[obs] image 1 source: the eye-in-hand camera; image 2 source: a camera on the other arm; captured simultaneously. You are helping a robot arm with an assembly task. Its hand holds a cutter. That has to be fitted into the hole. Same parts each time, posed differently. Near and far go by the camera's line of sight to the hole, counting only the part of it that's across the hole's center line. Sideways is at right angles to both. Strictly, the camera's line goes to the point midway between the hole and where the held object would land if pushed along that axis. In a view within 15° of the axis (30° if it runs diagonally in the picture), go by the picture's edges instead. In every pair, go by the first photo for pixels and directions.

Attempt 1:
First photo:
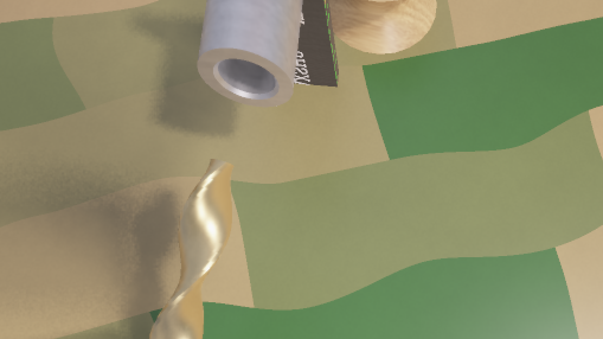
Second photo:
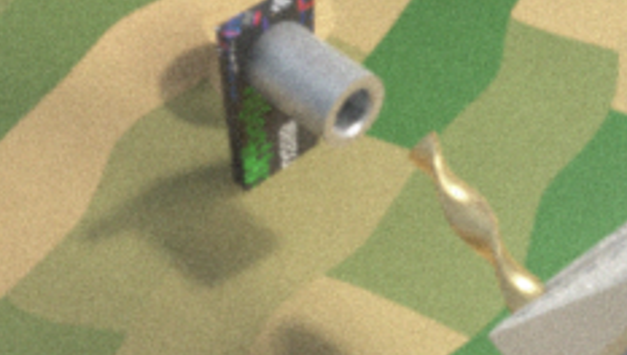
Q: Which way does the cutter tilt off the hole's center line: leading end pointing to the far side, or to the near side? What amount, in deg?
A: near side, 18 degrees

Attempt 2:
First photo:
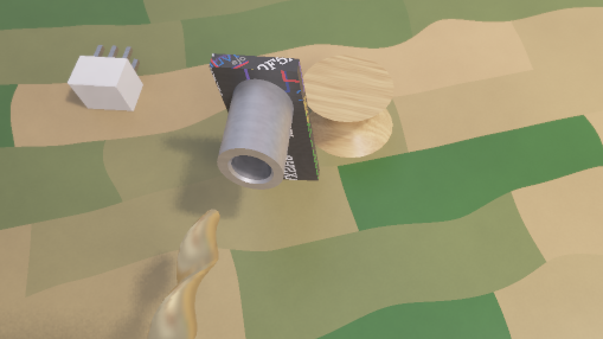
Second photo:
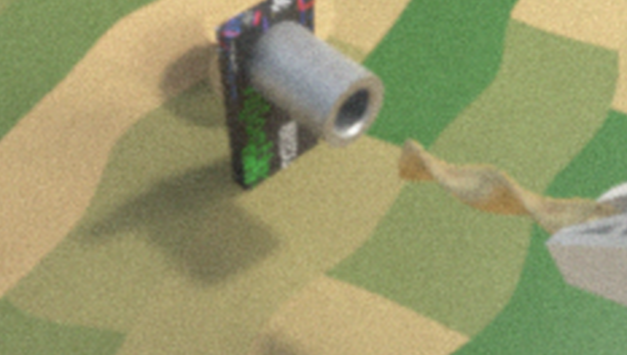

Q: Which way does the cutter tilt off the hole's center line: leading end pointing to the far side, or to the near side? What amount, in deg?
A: far side, 16 degrees

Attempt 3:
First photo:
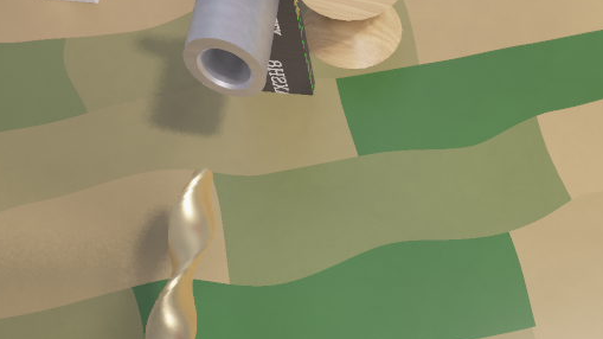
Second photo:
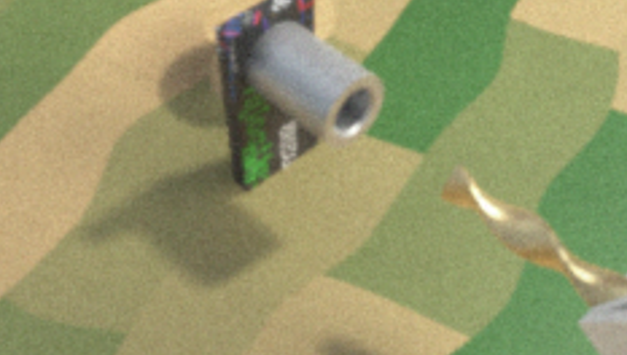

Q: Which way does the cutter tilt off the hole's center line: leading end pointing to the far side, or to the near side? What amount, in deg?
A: 0 degrees

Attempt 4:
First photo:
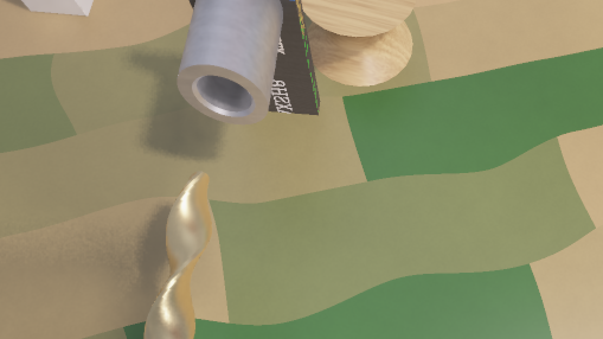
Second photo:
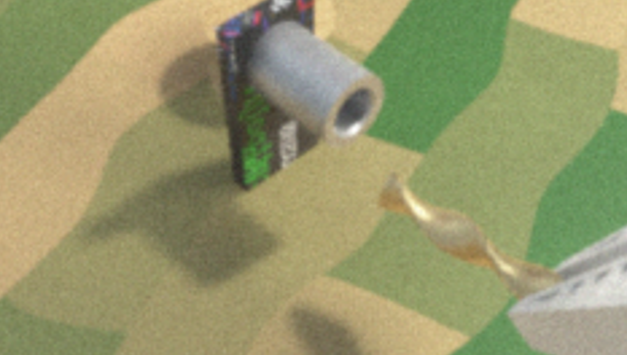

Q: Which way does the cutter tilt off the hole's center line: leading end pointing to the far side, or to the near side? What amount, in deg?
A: far side, 3 degrees
